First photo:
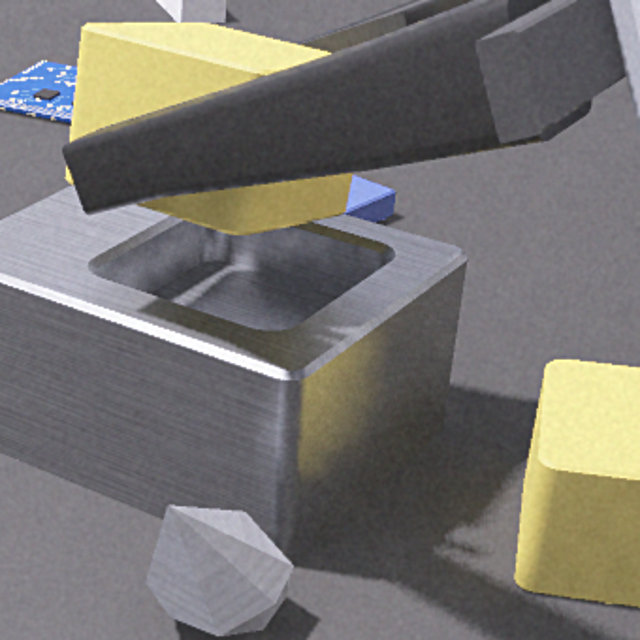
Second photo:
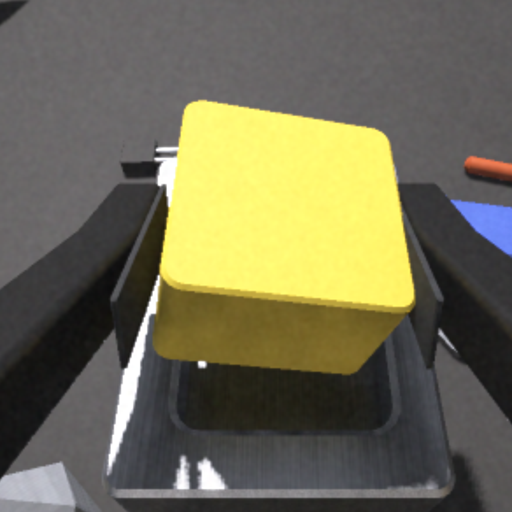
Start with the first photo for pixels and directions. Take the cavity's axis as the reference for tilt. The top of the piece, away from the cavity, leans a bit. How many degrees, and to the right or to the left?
7.2° to the right
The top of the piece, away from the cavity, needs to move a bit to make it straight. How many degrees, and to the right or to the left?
7.2° to the left
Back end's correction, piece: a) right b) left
b
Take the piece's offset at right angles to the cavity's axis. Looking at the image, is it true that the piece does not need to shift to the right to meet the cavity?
No
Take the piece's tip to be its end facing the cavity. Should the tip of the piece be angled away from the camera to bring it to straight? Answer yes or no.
yes
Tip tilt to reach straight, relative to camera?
10.3° away from the camera.
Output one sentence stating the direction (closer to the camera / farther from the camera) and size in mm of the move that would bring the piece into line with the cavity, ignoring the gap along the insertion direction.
Move it 1.0 mm farther from the camera.
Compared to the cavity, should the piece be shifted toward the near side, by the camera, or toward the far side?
Toward the far side, 1.0 mm.
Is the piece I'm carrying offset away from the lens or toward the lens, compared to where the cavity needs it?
It's offset toward the lens.
